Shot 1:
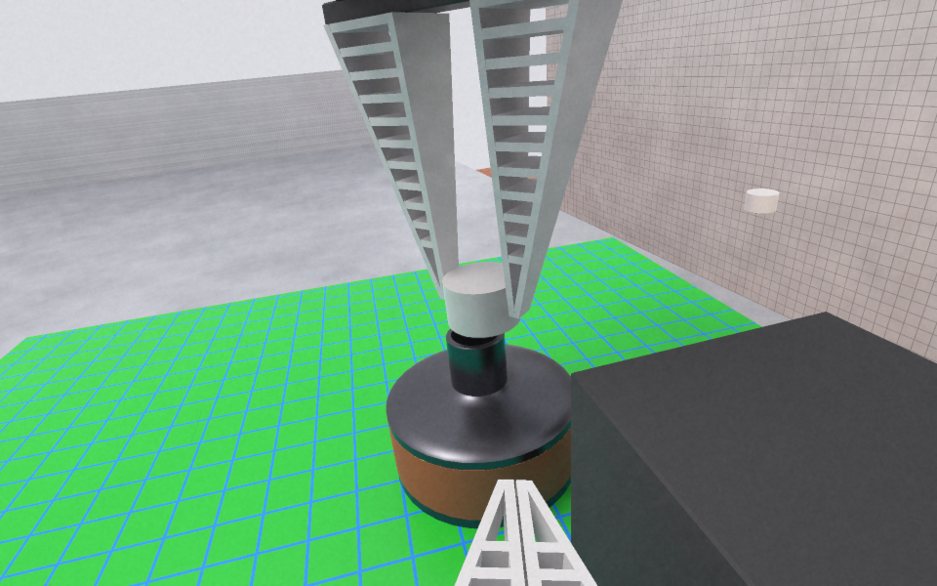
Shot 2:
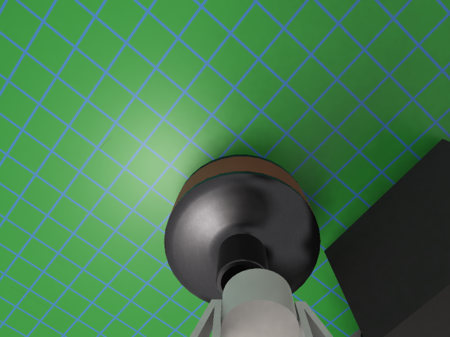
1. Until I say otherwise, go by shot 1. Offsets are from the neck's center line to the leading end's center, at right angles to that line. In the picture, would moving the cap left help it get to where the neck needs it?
Yes
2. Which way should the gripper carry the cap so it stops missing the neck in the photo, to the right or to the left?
It should carry it to the left.
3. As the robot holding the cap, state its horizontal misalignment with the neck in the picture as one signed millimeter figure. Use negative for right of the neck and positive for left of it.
-3.6 mm
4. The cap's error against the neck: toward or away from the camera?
Toward
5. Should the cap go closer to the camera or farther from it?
Farther
